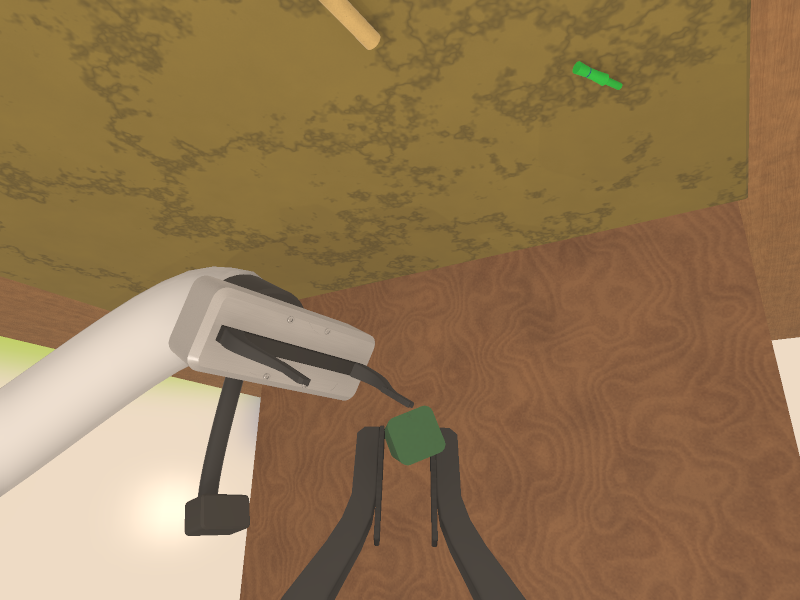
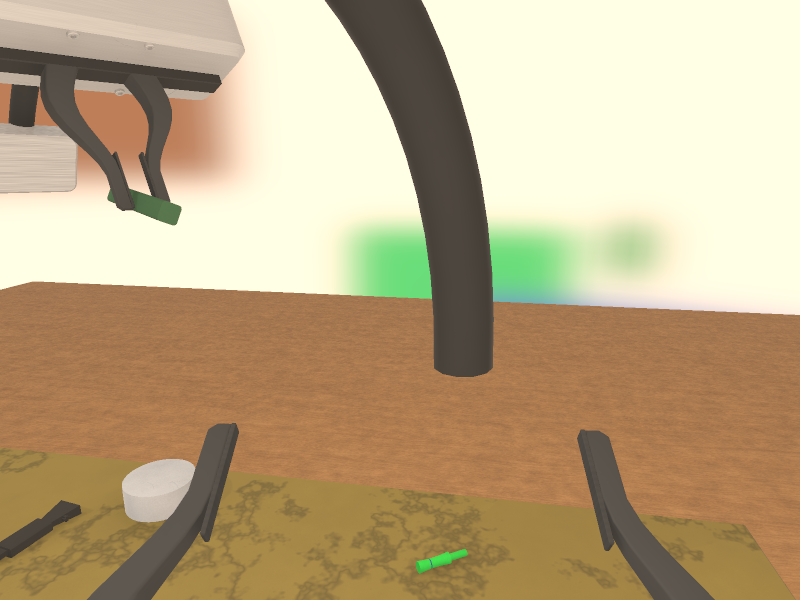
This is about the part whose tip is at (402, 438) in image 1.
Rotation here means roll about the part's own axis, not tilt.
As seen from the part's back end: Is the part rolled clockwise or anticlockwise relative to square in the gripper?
Anticlockwise

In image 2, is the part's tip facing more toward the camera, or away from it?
Toward

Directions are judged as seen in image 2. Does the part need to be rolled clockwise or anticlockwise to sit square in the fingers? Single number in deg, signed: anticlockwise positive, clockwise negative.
23

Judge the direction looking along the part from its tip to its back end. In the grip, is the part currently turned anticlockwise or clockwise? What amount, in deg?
23° clockwise
